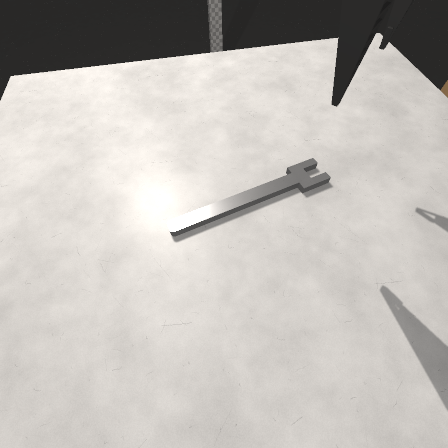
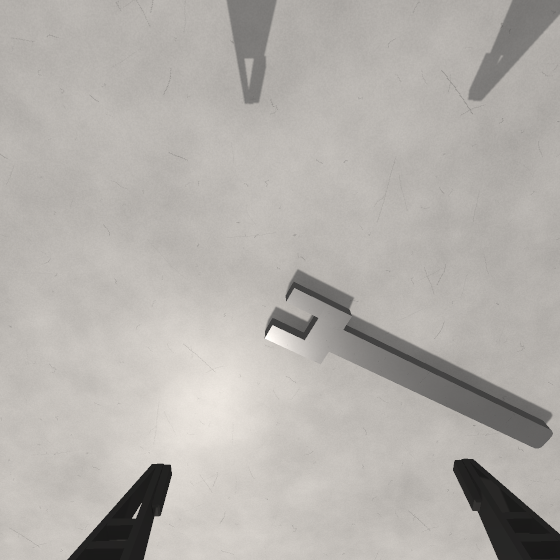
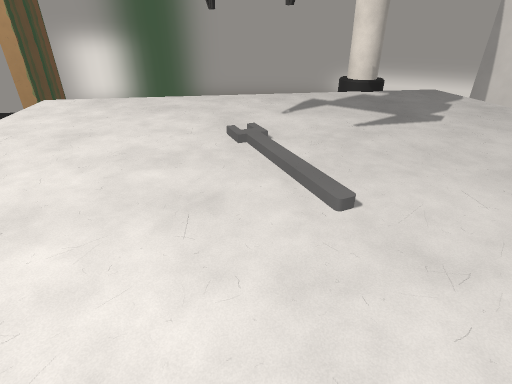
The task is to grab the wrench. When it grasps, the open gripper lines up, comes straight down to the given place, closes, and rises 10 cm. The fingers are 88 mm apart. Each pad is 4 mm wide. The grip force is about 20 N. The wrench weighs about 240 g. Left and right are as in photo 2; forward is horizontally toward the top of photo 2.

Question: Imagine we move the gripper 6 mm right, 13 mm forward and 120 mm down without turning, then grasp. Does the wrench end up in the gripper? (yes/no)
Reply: no

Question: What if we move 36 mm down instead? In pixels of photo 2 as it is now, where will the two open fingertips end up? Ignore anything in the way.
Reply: (192, 398) and (420, 395)

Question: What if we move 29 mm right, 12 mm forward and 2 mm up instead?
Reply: (263, 443) and (557, 438)

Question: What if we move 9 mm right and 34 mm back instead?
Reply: (208, 546) and (466, 541)

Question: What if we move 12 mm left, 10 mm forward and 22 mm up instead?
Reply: (103, 504) and (442, 498)

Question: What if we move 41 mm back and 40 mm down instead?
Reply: (200, 471) and (405, 468)
